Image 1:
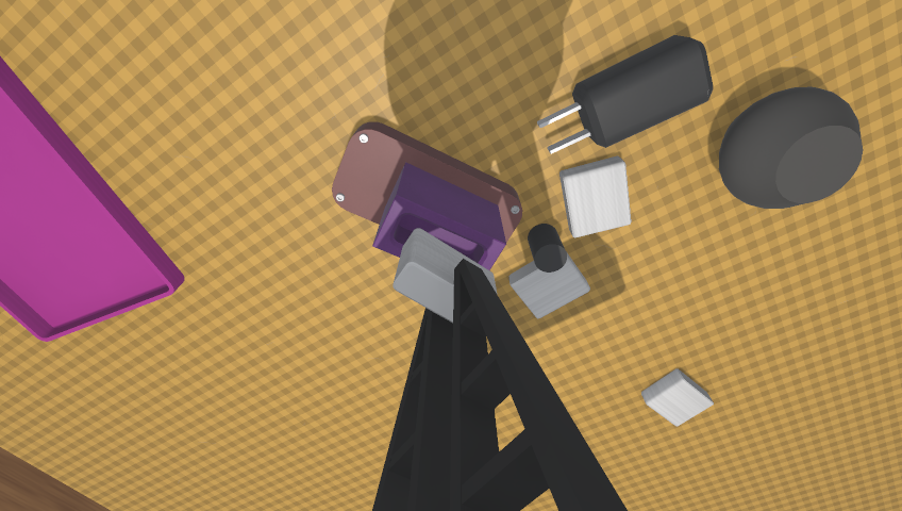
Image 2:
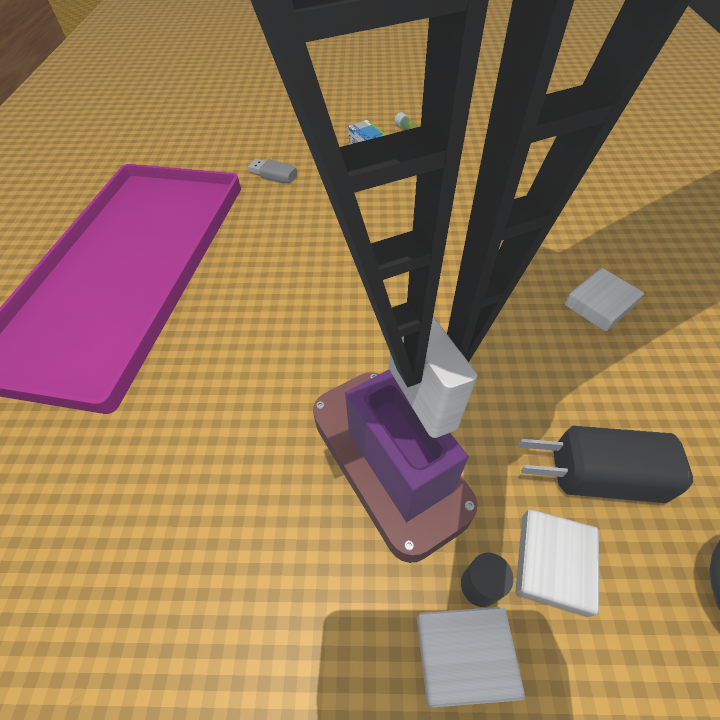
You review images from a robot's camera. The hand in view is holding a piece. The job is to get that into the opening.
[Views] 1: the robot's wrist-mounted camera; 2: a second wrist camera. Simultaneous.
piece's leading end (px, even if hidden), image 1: (448, 261)
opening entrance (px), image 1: (439, 245)
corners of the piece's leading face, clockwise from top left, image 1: (417, 228), (493, 274), (477, 293), (403, 248)
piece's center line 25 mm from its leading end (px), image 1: (448, 296)
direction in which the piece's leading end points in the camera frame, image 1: [0.00, -0.41, 0.91]
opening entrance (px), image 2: (403, 422)
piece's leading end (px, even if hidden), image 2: (421, 396)
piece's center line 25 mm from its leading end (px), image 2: (432, 349)
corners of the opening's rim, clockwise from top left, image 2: (364, 395), (392, 380), (447, 451), (416, 469)
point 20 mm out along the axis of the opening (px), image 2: (407, 395)
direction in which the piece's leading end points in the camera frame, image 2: [-0.03, 0.64, 0.76]
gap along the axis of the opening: 18.2 mm
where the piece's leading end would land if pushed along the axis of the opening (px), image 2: (417, 420)
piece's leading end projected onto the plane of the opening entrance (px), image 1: (449, 238)
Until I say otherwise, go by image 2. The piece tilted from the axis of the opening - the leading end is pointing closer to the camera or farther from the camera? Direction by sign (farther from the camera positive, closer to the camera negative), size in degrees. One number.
-5
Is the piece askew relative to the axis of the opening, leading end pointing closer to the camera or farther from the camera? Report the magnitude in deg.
closer, 5°
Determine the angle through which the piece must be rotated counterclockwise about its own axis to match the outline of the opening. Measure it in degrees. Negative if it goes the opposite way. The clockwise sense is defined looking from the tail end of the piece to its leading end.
+8
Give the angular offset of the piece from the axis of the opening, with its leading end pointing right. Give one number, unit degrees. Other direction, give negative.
-2
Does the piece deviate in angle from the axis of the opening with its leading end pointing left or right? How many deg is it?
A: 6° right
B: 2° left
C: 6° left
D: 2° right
B
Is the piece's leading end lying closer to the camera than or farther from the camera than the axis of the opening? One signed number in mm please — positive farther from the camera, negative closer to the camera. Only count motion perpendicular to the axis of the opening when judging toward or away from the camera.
+1.7
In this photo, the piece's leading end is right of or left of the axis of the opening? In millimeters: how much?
right, 5.0 mm
